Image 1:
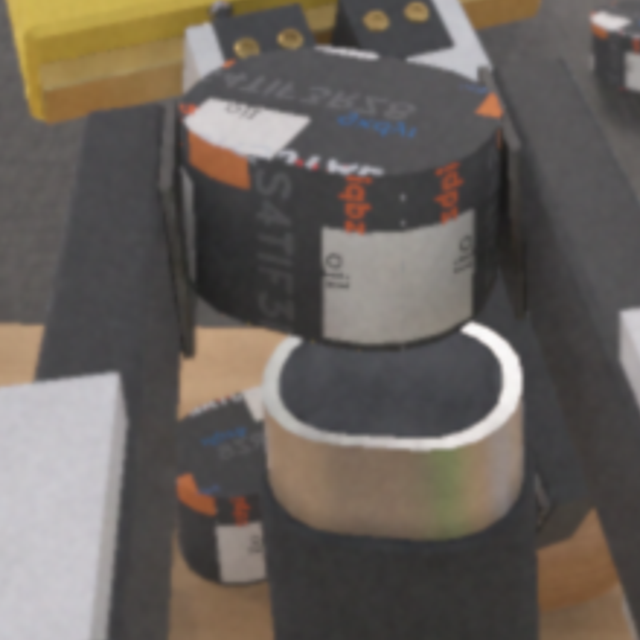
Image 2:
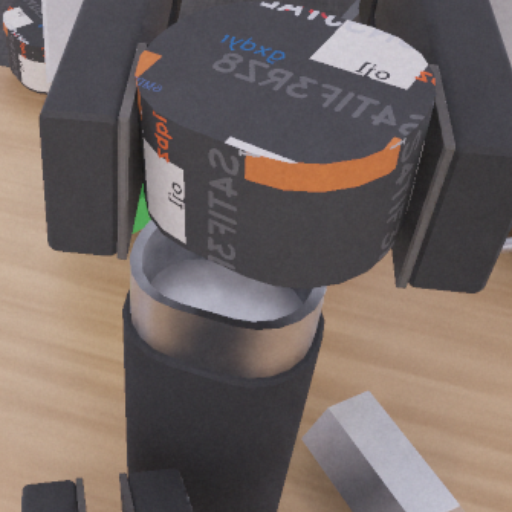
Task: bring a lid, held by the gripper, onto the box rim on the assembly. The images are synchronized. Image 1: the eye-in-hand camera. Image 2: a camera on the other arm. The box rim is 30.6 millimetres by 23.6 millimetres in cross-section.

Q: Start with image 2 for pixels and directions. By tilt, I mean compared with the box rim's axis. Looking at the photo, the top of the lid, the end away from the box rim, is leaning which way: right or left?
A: left

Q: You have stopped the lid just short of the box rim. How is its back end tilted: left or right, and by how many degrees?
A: Left, 3°

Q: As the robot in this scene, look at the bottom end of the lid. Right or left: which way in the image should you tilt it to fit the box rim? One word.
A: left

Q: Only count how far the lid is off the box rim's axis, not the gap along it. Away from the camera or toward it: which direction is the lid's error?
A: Toward the camera.

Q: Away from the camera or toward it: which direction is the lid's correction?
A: Away from the camera.

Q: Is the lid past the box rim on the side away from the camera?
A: No

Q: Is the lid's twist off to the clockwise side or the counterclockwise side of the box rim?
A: clockwise

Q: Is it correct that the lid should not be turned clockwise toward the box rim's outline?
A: Yes

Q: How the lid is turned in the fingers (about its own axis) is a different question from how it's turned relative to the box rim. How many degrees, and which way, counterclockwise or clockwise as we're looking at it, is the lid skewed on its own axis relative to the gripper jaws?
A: 29 degrees clockwise

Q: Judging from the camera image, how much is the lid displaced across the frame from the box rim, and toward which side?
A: 5 mm toward the right

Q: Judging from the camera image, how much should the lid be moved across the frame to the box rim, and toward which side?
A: 5 mm toward the left

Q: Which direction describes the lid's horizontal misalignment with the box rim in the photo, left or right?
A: Right
